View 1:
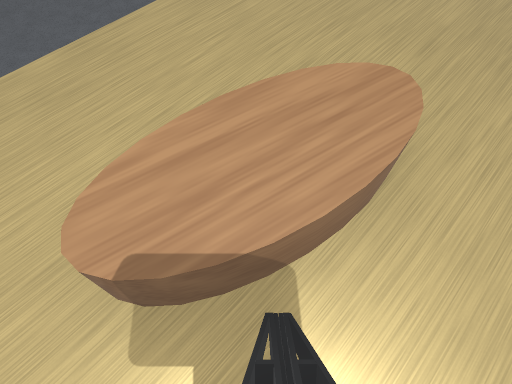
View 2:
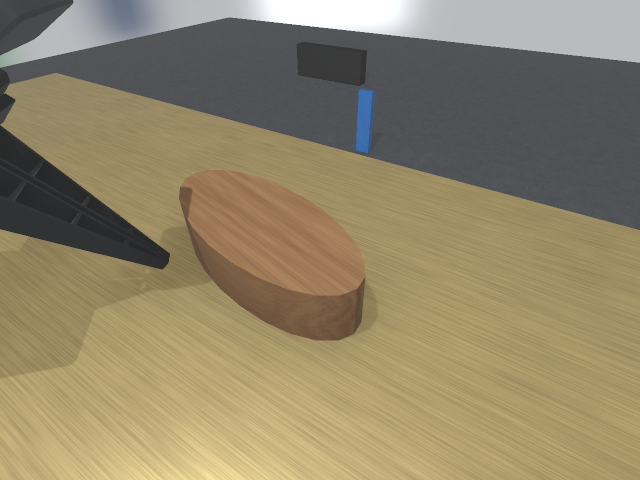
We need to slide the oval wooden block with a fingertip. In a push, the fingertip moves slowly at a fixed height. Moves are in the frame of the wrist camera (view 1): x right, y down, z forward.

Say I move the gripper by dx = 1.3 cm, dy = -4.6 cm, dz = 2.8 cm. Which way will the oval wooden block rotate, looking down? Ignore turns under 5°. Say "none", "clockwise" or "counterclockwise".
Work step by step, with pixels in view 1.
The push goes from [277, 320] to [301, 195].
In view 1, it goes mostly up.
The center of mass is at [265, 173]. Projected to the push's height, it's at [265, 178].
The push's line passes right of the center of mass.
Pushing up, right of the center of mass, turns it counterclockwise.
Answer: counterclockwise
